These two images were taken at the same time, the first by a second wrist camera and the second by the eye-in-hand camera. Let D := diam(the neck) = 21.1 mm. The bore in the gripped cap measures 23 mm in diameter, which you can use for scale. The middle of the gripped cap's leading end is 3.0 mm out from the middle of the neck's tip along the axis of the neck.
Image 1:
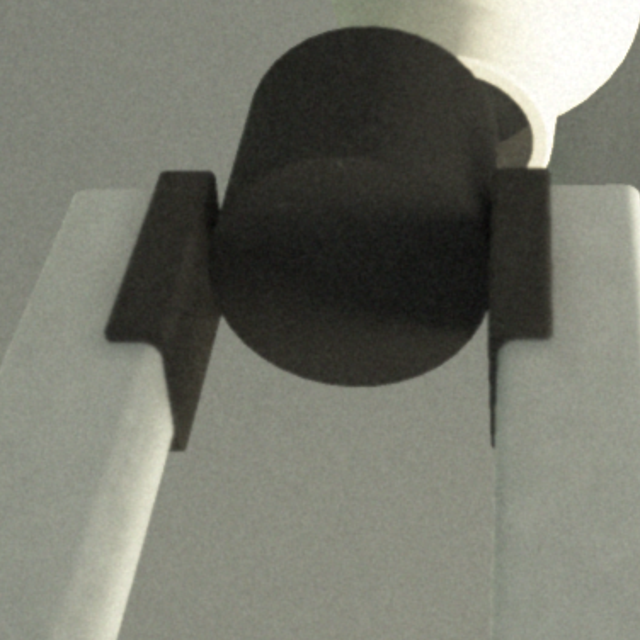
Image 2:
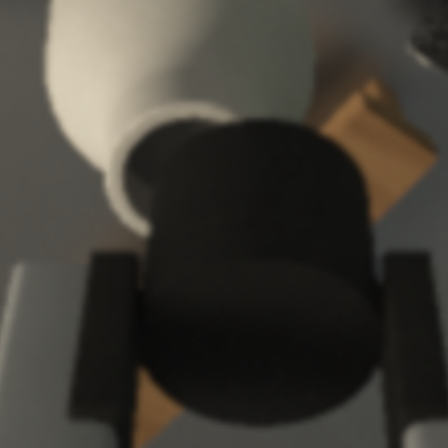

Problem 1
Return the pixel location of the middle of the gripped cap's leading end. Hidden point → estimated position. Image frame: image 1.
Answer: (372, 135)

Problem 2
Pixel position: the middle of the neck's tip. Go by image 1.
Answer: (453, 137)

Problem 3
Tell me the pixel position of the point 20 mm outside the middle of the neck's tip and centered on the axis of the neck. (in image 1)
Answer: (426, 263)

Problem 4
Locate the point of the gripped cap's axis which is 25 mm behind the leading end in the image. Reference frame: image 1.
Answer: (350, 275)

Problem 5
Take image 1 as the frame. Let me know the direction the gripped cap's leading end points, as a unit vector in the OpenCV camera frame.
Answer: [0.02, -0.52, 0.85]

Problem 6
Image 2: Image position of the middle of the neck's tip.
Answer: (192, 177)

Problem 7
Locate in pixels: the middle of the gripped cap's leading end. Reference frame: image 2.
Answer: (260, 202)

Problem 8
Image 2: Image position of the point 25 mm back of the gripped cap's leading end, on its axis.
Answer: (260, 346)

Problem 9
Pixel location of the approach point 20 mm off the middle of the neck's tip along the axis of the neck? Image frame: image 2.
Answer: (202, 270)

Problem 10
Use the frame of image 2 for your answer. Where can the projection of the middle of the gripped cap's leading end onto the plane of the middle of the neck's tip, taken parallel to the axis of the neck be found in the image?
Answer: (258, 189)

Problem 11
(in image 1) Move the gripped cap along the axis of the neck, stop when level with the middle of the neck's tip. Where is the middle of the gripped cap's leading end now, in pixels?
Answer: (377, 117)

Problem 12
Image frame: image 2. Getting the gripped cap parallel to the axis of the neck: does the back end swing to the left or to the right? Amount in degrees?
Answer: right, 6°

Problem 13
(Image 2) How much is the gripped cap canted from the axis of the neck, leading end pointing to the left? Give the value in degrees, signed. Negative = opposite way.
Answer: -6

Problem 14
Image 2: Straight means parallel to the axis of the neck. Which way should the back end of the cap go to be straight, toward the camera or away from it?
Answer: Toward the camera, by 6°.

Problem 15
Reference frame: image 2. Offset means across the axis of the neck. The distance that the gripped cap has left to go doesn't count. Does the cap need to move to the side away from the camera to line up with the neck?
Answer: No

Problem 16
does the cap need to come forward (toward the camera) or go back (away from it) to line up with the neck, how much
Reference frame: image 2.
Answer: forward, 3.1 mm

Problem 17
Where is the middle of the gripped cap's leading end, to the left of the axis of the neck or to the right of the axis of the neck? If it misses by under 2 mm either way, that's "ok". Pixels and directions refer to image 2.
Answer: right

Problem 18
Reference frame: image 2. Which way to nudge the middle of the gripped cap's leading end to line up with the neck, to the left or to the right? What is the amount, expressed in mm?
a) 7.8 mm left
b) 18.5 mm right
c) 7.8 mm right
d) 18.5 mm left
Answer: a
